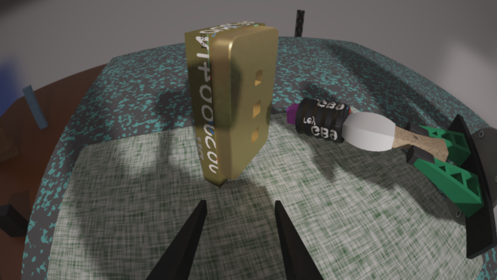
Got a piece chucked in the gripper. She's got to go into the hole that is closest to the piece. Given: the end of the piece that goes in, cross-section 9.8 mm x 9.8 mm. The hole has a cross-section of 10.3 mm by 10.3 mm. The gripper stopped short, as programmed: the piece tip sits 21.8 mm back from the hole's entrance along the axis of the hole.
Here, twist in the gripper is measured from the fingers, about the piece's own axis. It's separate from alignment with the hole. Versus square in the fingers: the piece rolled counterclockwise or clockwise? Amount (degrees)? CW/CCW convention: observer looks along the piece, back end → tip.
Can't tell exactly from this view: somewhere between 17.0 deg clockwise and 13.0 deg counterclockwise. I'd look again from closer, or from another side.
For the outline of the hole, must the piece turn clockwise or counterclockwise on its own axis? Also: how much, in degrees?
Hard to tell from this view: probably between 12.0 deg clockwise and 18.0 deg counterclockwise. I'd look again from closer, or from another side.
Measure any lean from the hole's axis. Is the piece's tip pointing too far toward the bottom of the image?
Yes
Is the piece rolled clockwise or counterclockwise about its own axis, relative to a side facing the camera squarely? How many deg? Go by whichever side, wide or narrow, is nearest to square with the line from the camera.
Can't tell exactly from this view: somewhere between 15.0 deg counterclockwise and 45.0 deg counterclockwise. A closer look or another angle would help.
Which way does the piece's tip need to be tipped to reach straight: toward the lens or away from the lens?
Toward the lens, by 14.9°.
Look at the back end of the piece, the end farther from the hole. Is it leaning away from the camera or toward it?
Toward it
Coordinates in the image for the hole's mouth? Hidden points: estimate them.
(256, 108)
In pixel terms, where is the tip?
(290, 112)
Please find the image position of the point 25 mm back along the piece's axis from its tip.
(327, 120)
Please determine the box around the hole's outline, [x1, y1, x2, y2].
[252, 98, 261, 119]
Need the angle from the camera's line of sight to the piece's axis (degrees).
62.6
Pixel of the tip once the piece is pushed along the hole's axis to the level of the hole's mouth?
(259, 103)
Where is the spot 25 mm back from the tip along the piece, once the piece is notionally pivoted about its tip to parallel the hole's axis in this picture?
(328, 126)
